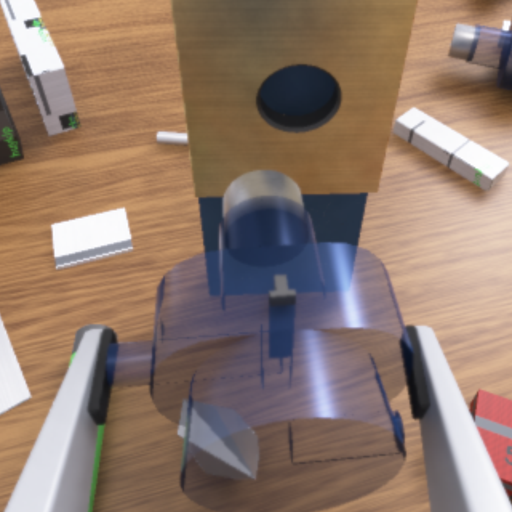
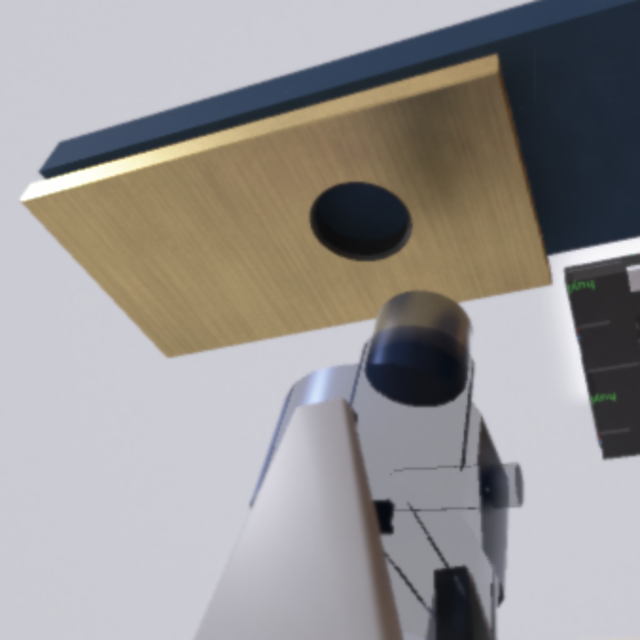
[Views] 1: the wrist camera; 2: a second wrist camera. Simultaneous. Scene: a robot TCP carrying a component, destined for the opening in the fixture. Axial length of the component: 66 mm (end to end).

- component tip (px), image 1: (262, 198)
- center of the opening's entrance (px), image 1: (299, 100)
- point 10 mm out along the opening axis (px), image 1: (302, 125)
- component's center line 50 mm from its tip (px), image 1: (284, 384)
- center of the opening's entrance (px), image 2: (361, 223)
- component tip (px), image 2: (424, 323)
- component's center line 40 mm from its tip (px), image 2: (393, 501)
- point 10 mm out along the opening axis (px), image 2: (356, 254)
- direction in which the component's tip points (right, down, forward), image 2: [0.13, -0.72, 0.68]
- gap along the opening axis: 23.2 mm
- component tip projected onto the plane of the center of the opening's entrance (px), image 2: (428, 246)
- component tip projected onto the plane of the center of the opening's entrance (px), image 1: (259, 136)
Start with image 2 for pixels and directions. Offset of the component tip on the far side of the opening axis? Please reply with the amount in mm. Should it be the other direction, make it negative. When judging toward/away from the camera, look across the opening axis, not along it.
4.6
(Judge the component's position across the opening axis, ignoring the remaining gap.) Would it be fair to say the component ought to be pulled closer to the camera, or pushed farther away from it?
pulled
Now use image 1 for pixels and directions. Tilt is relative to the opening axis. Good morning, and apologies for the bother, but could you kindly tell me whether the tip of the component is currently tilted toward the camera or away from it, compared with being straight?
Away
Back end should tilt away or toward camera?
away
